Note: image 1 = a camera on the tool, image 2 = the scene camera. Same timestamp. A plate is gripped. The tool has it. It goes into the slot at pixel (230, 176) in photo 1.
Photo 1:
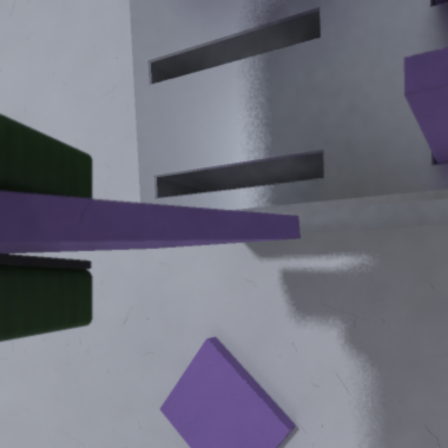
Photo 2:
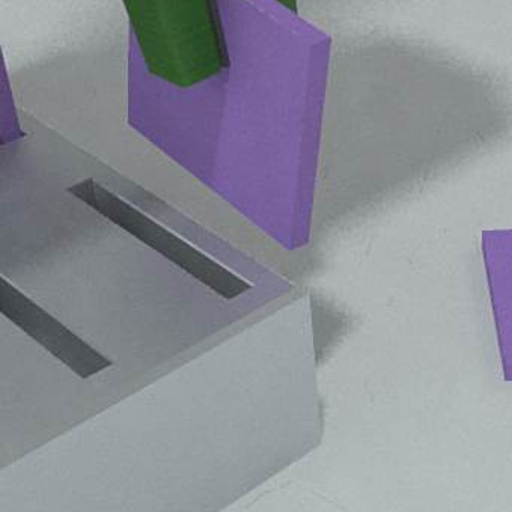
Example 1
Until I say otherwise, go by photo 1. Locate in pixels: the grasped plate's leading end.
(216, 234)

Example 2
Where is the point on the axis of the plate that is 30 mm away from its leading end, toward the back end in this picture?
(19, 234)

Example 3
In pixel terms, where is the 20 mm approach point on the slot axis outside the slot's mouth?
(142, 144)

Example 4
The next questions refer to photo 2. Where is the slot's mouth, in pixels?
(155, 235)

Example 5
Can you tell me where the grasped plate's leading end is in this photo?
(214, 182)

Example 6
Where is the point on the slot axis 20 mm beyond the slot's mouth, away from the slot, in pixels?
(138, 133)

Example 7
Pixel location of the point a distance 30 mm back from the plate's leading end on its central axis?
(223, 28)

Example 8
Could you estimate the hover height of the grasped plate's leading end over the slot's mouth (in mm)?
4.7 mm

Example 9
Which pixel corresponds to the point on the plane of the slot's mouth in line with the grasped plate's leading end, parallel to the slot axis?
(217, 204)

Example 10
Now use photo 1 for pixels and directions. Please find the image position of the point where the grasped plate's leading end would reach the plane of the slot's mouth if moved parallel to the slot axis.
(232, 236)

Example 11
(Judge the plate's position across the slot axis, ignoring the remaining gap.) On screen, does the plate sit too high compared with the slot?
No

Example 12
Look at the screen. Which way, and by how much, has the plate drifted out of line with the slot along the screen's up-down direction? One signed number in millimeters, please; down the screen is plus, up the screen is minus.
+12.8 mm

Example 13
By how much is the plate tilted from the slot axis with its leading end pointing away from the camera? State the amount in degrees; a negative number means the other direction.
-6

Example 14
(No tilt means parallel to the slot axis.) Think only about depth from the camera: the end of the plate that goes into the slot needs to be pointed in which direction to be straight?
Away from the camera

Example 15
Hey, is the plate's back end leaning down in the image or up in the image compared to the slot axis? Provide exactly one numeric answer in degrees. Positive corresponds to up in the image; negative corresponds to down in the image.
-7

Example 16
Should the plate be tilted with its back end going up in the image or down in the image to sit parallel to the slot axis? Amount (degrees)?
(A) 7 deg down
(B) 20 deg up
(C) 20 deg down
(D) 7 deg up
D

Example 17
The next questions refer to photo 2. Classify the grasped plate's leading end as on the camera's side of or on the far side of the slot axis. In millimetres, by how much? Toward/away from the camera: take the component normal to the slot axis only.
Far side, 7.0 mm

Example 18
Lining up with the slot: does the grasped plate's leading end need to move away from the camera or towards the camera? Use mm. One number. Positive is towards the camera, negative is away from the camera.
7.0
